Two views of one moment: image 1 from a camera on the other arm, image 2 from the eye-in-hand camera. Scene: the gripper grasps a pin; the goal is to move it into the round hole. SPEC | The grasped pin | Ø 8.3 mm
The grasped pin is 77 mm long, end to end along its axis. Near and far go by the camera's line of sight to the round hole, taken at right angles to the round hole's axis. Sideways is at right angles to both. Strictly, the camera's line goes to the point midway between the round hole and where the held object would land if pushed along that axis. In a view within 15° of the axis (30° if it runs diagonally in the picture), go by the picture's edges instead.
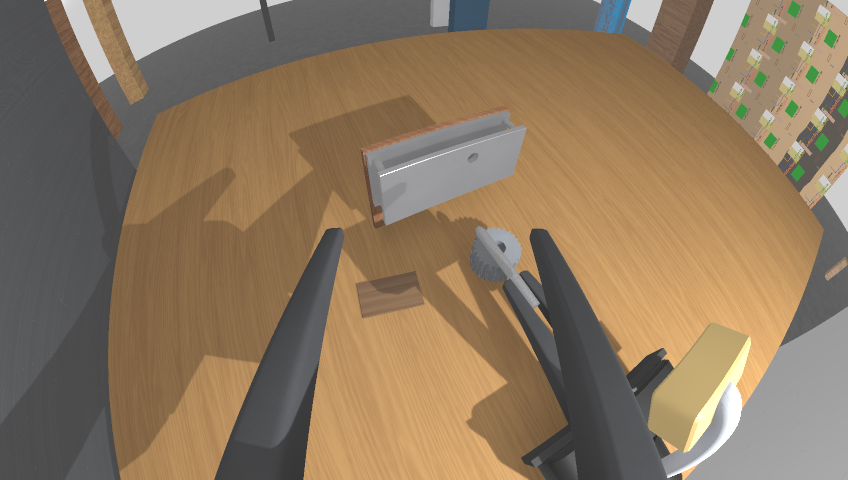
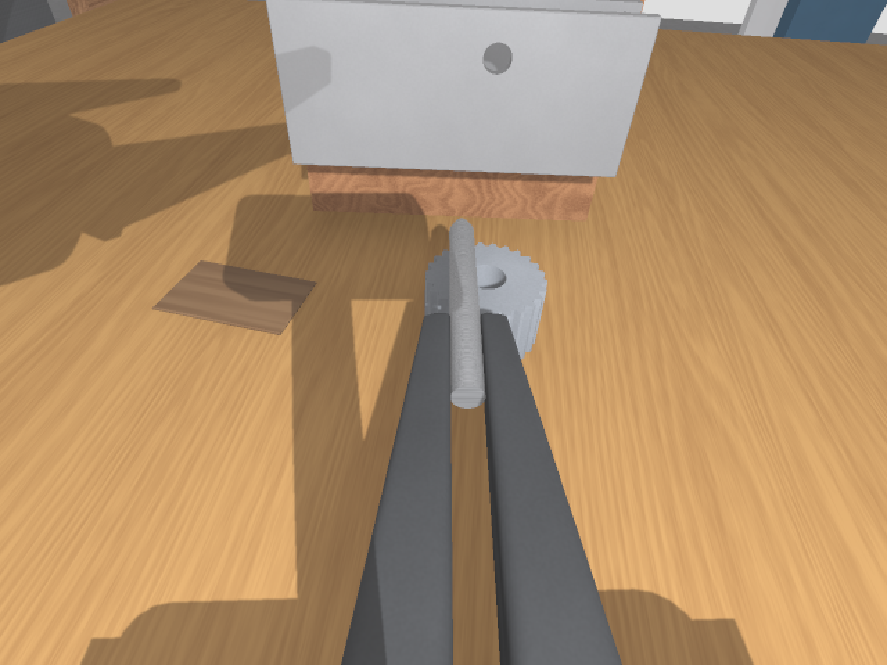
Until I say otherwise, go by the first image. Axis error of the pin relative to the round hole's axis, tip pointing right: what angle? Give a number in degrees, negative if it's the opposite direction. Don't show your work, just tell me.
0.0
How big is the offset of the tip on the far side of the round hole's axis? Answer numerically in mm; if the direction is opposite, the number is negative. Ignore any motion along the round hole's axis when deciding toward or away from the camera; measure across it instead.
31.8
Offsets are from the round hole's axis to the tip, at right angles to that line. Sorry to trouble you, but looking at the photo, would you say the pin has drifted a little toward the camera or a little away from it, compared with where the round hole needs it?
away
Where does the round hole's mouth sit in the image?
(472, 157)
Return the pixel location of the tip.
(477, 227)
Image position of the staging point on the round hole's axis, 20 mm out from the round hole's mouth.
(488, 174)
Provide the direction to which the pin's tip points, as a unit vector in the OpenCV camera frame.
[-0.47, -0.74, 0.48]
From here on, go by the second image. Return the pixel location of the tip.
(461, 223)
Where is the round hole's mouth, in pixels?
(497, 58)
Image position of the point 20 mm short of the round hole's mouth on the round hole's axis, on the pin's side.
(502, 78)
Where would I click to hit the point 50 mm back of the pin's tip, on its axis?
(465, 320)
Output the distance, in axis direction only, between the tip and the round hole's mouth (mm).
32.7 mm
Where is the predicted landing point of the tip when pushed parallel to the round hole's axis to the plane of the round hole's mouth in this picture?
(459, 179)
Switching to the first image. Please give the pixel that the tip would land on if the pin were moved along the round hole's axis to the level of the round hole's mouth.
(456, 199)
